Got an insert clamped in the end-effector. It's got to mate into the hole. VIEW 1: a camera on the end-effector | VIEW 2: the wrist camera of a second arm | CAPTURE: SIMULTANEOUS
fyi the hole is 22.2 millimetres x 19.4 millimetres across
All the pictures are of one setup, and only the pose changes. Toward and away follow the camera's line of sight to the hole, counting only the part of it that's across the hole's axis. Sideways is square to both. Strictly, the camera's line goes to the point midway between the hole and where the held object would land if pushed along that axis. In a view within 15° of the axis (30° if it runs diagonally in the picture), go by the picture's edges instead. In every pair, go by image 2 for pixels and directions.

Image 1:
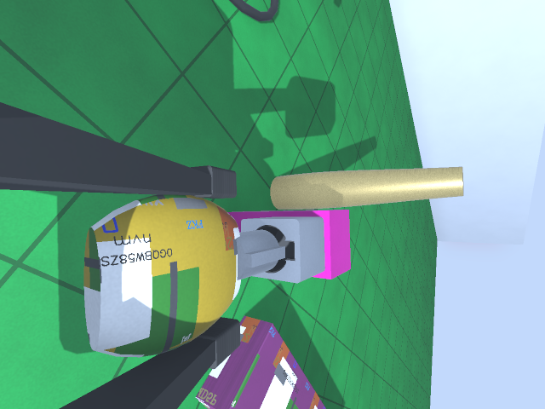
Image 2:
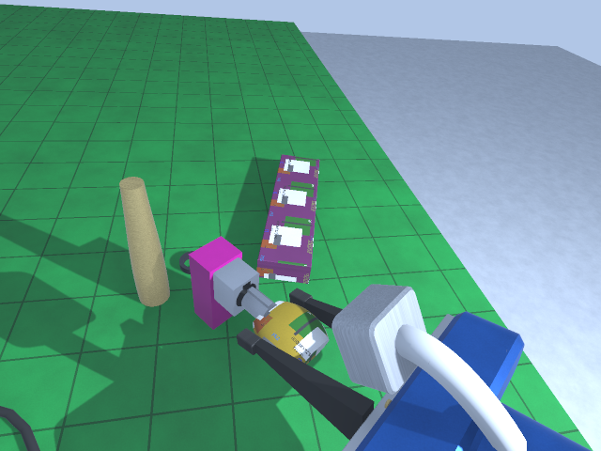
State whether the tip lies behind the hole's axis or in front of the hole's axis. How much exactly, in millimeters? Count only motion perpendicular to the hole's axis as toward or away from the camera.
0 mm
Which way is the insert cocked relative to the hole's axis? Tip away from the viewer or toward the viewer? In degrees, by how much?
0 degrees
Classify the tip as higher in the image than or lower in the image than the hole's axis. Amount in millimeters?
0 mm
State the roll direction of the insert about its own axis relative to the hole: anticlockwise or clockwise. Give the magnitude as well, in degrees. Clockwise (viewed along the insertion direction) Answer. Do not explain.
0 degrees

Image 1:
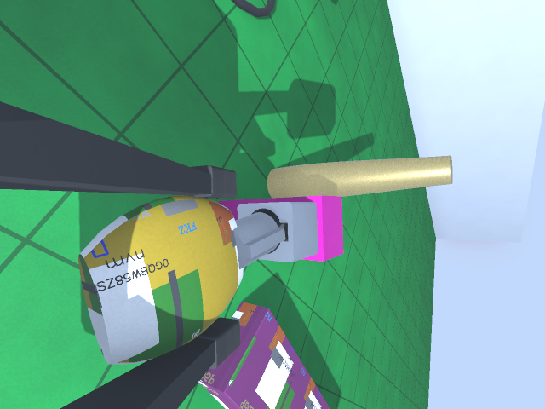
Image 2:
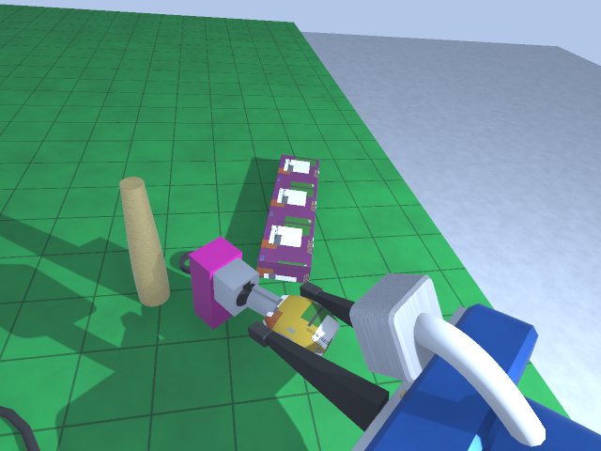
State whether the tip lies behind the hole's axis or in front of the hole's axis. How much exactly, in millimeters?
In front, 5 mm
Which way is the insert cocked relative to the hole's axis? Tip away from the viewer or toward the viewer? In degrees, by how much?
Toward, 7 degrees
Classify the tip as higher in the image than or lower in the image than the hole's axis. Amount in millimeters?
Higher, 2 mm
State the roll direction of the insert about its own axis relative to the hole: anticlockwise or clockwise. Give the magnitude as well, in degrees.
Clockwise, 1 degree

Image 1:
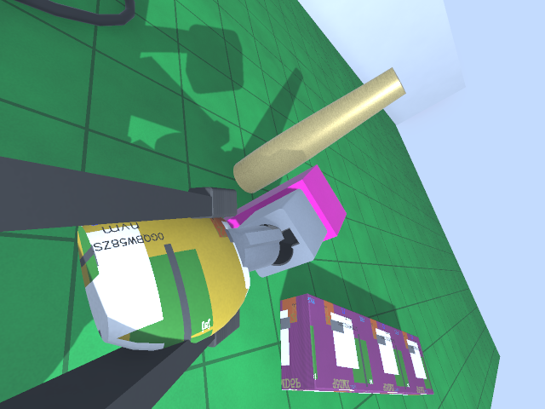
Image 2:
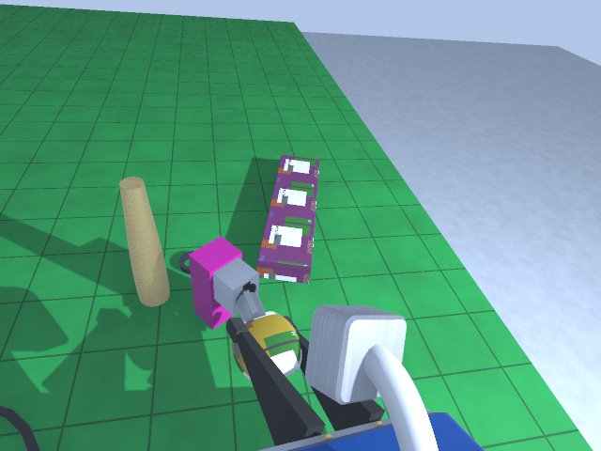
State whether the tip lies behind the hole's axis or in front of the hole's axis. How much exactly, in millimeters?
In front, 1 mm
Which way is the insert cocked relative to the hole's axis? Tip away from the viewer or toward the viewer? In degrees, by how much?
Away, 13 degrees
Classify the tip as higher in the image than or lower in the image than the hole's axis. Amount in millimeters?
Lower, 2 mm
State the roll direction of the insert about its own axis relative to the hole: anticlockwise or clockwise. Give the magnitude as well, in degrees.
Anticlockwise, 7 degrees
